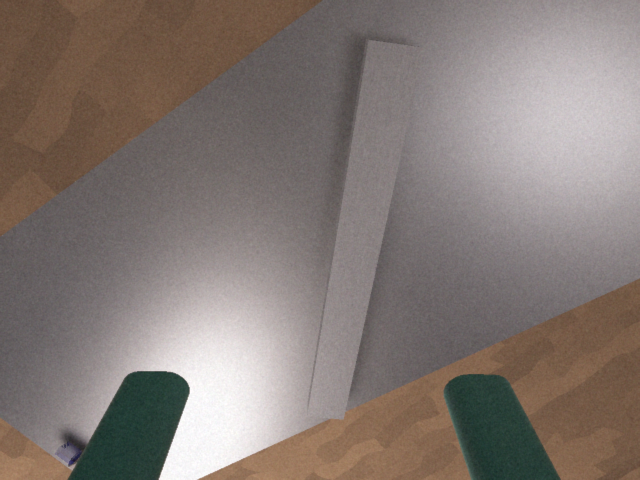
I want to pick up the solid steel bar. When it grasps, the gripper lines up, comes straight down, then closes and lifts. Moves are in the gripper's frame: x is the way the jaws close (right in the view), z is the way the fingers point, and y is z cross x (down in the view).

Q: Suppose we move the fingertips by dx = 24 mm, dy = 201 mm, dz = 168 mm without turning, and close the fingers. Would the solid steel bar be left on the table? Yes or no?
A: Yes

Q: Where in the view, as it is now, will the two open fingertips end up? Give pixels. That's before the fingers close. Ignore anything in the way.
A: [313, 418] and [381, 419]

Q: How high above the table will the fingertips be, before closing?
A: 10 mm

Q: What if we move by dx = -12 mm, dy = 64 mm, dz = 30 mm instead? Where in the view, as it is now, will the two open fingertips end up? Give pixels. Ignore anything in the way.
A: [202, 461] and [357, 462]

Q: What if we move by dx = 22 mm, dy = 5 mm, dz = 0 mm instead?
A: [296, 401] and [540, 403]
